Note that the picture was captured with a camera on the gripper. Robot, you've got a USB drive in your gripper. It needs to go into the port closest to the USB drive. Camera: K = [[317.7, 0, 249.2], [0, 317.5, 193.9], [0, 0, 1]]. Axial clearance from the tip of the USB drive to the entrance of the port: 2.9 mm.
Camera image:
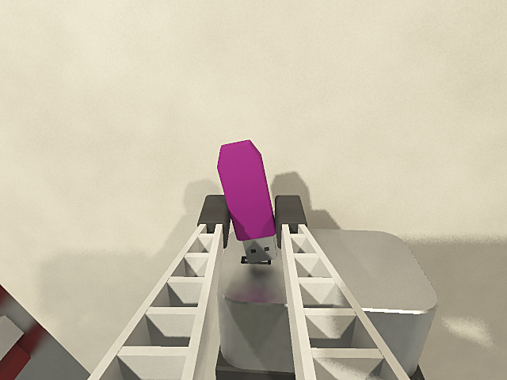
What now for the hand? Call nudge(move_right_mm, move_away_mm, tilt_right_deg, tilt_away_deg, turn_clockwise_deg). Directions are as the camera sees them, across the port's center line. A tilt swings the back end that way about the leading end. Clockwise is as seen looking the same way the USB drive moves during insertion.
nudge(-2.7, 2.1, 11, 0, 4)
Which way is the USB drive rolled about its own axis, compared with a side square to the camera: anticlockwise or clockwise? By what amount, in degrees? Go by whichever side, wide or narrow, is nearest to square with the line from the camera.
clockwise, 7°
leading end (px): (262, 258)
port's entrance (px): (256, 260)
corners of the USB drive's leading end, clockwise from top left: (248, 256), (277, 252), (277, 259), (247, 263)
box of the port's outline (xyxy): [240, 256, 271, 264]
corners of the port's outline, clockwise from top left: (241, 256), (271, 257), (270, 264), (240, 263)
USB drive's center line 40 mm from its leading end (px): (240, 167)
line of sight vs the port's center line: 52°
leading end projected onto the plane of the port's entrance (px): (262, 263)
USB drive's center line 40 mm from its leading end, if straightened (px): (263, 164)
